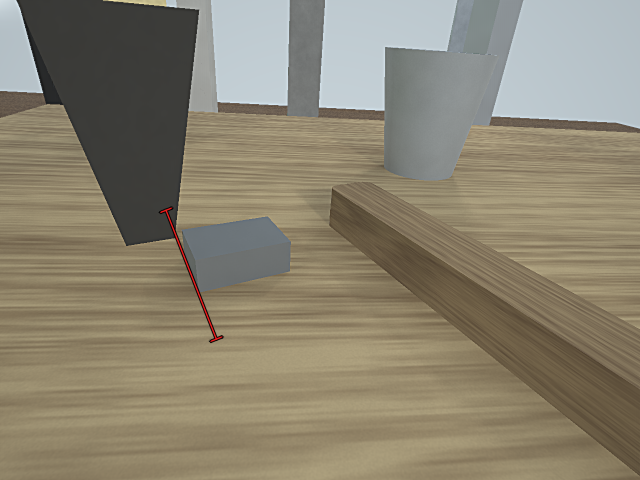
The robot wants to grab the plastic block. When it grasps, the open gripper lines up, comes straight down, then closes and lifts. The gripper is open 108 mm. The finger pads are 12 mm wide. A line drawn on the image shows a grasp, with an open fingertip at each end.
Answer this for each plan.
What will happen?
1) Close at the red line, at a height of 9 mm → It's held firmly, and lifts cleanly.
